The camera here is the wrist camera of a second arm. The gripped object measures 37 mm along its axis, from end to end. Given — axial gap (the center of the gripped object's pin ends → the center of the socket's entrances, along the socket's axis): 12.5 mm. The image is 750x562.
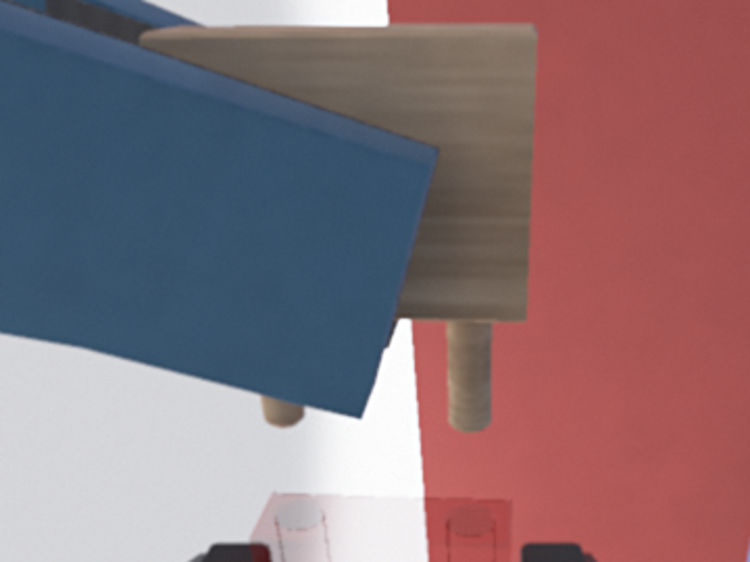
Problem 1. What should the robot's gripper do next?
It's lined up and straight, so push it straight in.

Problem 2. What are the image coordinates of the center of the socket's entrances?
(384,516)

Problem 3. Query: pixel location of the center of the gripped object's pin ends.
(377,423)

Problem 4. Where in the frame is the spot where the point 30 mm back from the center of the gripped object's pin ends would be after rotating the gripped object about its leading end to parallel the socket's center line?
(353,123)

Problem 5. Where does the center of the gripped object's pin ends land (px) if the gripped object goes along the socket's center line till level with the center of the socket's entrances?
(384,516)
